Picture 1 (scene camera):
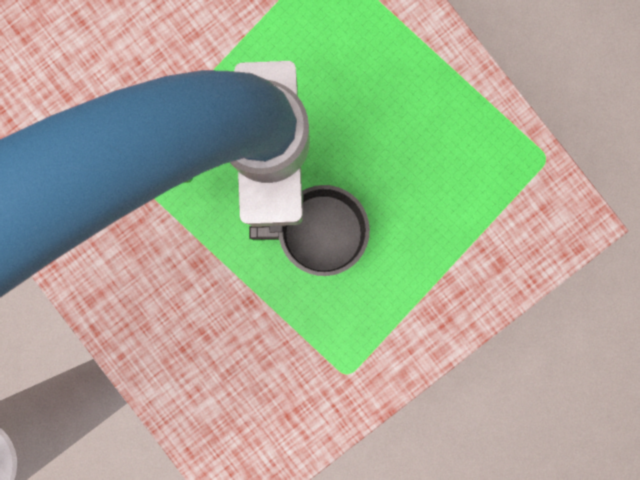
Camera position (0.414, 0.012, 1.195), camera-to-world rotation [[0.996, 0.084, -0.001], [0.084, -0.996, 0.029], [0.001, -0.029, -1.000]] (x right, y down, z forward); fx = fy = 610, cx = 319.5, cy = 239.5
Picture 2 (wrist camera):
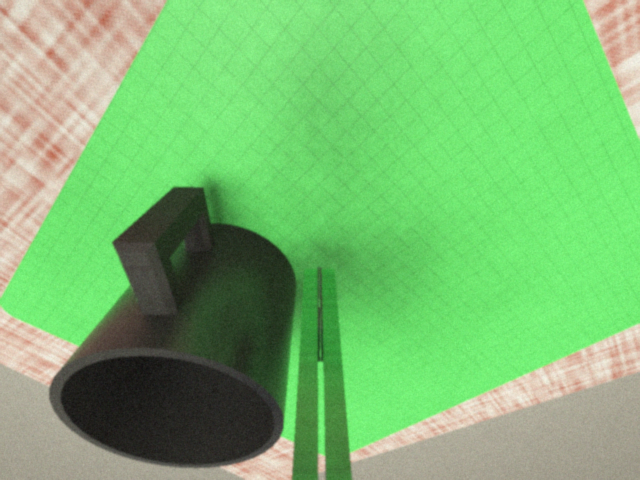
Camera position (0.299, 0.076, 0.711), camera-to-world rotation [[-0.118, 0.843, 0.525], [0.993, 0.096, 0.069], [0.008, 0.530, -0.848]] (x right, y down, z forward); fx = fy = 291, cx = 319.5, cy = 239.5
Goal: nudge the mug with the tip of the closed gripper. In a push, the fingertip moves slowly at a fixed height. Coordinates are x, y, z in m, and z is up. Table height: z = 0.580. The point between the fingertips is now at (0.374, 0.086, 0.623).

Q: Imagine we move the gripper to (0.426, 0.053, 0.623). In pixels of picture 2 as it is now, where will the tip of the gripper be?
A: (238, 361)

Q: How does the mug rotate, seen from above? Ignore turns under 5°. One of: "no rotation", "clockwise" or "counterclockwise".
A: clockwise

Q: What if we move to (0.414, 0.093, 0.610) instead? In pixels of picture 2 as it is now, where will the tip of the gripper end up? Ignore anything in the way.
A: (323, 329)

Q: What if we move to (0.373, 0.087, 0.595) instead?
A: (322, 243)

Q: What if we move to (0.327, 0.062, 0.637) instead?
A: (252, 177)

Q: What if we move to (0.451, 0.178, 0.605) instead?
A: (454, 374)
